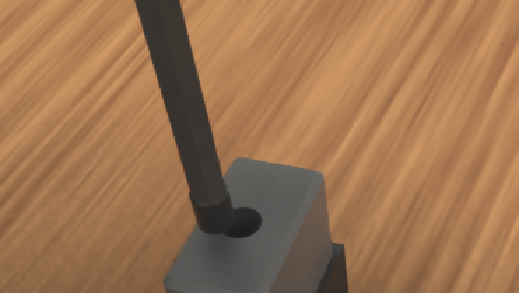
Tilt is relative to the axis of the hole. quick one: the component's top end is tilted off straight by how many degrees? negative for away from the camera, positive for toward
+3.3°

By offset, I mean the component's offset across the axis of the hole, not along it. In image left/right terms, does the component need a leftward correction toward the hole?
No

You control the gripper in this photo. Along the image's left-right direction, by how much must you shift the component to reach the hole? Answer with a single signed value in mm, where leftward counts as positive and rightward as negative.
-5.1 mm

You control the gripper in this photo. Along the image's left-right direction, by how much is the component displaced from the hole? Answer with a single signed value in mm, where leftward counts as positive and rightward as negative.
+5.1 mm

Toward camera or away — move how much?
1.3 mm away from the camera.
